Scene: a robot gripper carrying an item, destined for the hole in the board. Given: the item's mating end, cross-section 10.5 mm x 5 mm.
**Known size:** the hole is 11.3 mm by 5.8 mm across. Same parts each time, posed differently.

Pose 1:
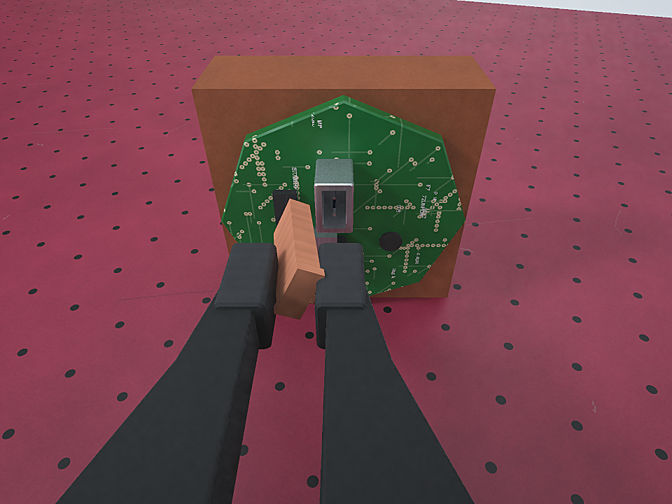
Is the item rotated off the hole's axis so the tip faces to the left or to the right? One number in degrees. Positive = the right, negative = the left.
-7.9

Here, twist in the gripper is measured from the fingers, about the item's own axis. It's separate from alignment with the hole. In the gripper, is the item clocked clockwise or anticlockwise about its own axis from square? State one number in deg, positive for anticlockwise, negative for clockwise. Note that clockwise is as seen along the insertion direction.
-26.0

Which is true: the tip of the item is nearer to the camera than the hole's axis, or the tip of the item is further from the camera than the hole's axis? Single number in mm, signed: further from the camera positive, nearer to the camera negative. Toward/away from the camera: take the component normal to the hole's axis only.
2.1

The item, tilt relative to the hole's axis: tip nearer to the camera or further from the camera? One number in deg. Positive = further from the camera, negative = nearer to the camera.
5.1

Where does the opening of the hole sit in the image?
[334, 210]

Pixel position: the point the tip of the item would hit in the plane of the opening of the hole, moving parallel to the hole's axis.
[292, 213]

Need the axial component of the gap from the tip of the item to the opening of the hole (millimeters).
2.3

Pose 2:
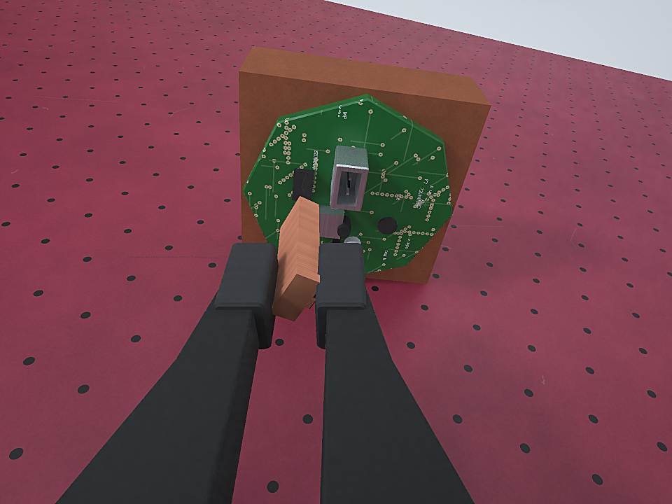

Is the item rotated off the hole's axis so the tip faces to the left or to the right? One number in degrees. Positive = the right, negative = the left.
-2.8

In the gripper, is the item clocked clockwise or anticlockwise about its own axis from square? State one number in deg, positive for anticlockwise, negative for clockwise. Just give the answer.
-30.3

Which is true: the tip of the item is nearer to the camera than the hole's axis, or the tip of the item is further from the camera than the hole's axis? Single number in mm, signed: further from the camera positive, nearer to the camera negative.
-5.0

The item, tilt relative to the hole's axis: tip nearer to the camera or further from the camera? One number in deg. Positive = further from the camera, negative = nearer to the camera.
-0.3

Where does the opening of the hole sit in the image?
[348, 189]

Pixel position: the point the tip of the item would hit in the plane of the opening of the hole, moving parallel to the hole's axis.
[305, 171]

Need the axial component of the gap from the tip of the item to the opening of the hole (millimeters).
21.3

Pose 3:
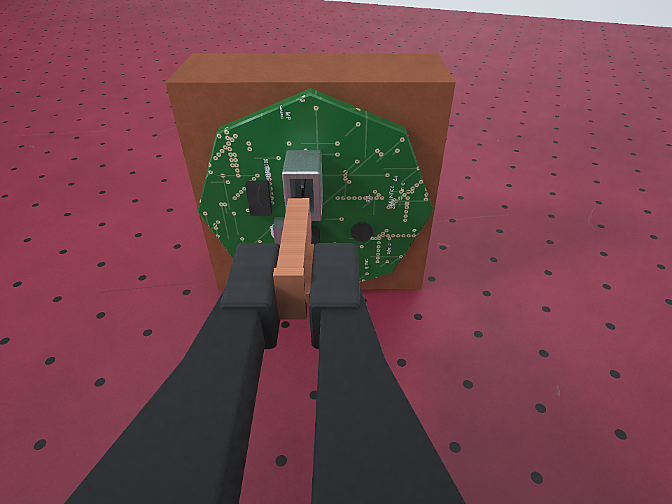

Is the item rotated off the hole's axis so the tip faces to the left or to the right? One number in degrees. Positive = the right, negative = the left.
-0.2

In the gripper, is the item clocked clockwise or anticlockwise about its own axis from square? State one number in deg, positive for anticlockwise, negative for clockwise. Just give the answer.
0.0

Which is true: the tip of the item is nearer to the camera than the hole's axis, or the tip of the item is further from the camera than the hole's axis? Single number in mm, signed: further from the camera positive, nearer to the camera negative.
0.0

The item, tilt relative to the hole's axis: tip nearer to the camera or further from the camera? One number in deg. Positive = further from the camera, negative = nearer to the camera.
0.0

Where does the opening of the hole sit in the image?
[302, 198]

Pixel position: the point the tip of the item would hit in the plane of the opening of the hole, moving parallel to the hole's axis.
[302, 198]

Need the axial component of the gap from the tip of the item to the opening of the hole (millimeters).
7.9

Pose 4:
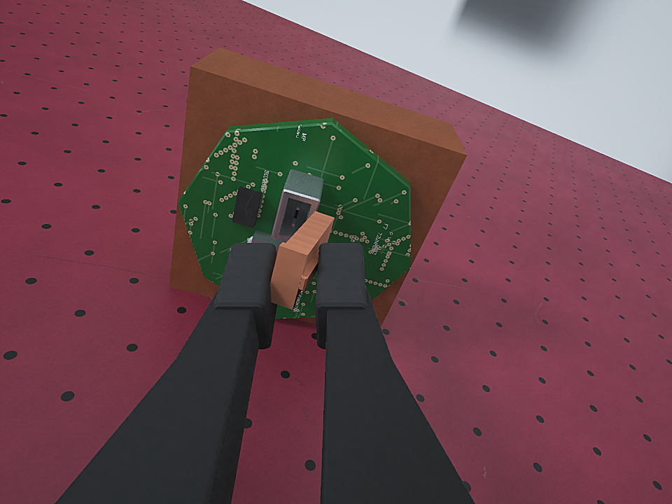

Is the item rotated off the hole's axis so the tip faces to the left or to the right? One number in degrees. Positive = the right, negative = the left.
10.8

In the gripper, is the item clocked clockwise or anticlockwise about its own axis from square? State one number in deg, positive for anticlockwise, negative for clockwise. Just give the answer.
-16.1

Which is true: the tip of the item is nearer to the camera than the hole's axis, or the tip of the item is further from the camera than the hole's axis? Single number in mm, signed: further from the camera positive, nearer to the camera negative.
0.8

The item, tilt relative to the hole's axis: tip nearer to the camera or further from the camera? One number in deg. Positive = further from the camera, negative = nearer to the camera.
11.7

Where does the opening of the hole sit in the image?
[294, 220]

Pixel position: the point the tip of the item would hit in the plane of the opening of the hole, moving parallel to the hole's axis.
[320, 228]

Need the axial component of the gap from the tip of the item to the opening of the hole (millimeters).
2.2

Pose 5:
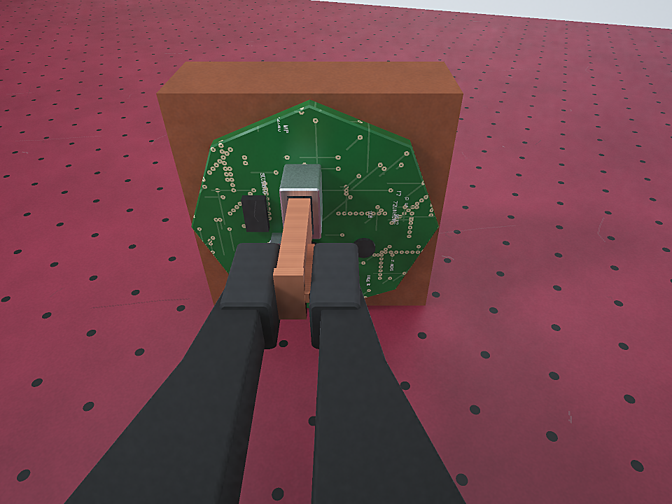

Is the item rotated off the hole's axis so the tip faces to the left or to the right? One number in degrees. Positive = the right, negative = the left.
0.0

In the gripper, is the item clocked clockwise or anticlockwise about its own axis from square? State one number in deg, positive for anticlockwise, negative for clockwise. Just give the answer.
0.0

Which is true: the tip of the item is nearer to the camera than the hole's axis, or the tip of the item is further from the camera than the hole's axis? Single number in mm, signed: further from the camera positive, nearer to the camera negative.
0.0

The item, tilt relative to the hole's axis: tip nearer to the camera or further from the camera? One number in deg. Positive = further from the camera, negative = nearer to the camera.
0.0

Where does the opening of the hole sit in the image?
[300, 215]

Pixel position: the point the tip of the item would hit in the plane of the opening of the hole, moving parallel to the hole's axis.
[300, 215]

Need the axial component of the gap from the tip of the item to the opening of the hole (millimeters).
0.1
